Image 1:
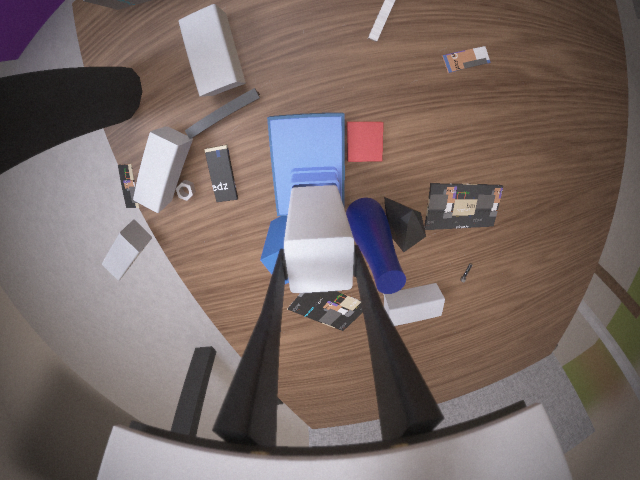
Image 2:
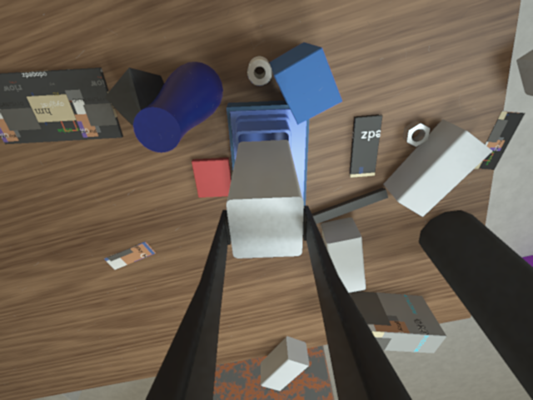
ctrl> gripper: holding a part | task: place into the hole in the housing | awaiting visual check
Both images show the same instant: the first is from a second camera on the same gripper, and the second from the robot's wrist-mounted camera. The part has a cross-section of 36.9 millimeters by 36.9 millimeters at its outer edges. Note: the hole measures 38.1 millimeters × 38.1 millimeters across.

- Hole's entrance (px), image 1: [315, 204]
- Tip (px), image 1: [315, 207]
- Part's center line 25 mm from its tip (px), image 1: [316, 221]
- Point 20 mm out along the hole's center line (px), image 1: [315, 214]
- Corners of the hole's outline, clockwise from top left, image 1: [291, 184], [337, 182], [337, 223], [295, 225]
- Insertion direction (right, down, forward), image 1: [-0.03, -0.52, 0.85]
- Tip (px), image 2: [264, 164]
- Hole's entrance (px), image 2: [264, 156]
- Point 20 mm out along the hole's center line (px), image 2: [264, 167]
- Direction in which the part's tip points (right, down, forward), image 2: [-0.01, -0.52, 0.86]
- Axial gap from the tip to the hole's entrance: 10 mm
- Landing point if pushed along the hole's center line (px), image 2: [264, 159]
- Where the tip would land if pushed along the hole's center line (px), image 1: [315, 202]
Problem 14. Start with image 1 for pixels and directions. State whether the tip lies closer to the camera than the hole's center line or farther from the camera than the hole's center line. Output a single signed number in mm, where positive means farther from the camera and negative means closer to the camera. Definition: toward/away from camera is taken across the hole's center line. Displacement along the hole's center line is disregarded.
-2
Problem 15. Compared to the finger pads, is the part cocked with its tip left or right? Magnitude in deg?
1° left
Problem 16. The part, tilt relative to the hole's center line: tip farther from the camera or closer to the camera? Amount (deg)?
0°
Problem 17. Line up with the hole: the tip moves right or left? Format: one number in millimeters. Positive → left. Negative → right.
0
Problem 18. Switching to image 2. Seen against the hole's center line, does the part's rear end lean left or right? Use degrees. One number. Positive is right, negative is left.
-1
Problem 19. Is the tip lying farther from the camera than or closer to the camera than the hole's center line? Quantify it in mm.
2 mm farther
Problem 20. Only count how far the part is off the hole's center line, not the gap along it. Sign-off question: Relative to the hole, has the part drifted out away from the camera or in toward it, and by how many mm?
Out away from the camera, 2 mm
